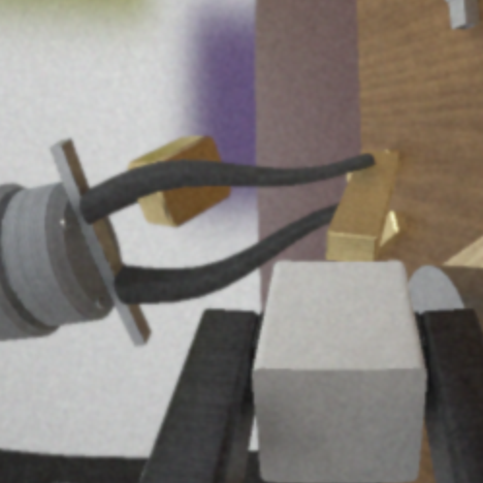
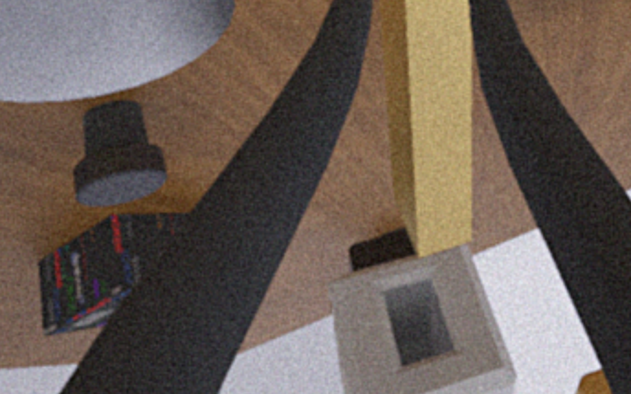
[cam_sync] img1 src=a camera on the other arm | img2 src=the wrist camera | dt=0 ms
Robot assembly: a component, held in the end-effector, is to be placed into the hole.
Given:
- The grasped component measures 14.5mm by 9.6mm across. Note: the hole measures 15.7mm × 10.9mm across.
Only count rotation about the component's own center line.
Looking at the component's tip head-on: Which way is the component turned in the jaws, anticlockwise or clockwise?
Clockwise
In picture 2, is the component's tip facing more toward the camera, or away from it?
Away
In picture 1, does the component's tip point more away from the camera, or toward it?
Toward
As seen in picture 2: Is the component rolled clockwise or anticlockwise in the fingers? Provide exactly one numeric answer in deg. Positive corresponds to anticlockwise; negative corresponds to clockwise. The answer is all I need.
20
